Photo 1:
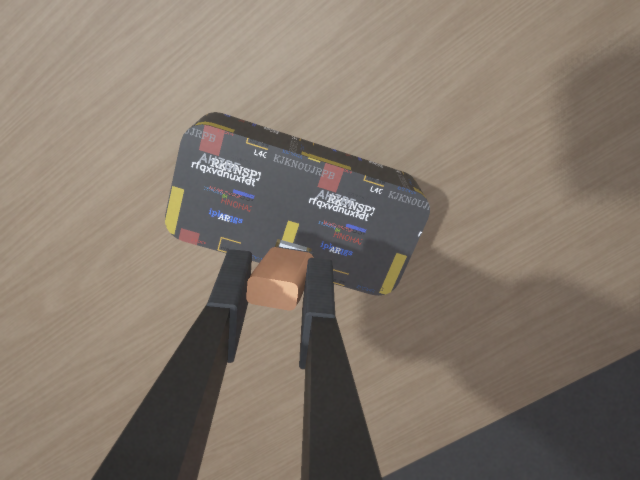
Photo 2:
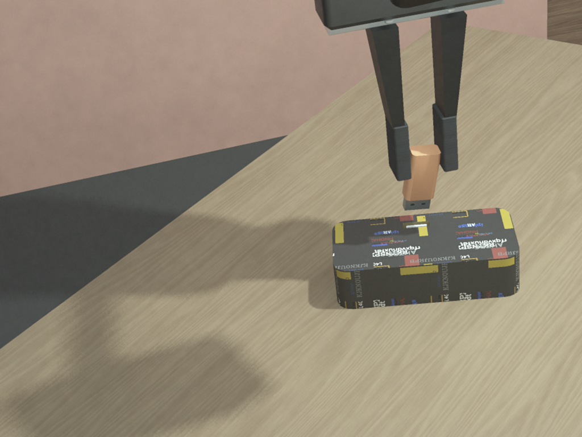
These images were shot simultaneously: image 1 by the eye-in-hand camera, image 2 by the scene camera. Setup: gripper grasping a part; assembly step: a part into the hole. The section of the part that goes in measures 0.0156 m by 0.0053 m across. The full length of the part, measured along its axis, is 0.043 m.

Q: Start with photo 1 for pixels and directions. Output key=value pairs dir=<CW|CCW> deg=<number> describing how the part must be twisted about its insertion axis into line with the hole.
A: dir=CW deg=11
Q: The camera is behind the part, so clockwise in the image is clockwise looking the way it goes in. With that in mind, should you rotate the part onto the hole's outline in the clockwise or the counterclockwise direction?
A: Rotate it in the clockwise direction.
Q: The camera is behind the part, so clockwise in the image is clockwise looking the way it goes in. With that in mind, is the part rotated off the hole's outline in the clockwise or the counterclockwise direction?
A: It's rotated off in the counterclockwise direction.
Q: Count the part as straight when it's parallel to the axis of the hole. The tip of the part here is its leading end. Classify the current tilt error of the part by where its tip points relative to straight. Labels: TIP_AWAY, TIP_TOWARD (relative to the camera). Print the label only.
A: TIP_AWAY
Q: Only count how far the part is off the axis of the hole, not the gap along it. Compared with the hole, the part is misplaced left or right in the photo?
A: Right
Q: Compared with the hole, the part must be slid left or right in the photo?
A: Left
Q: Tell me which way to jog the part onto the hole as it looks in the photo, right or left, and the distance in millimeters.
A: Left, 1.0 millimeters
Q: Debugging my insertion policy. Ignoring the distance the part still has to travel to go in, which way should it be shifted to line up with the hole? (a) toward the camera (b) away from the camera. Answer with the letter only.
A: b
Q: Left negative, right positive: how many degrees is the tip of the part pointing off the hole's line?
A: 9°
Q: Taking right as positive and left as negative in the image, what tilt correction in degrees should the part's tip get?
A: -9°
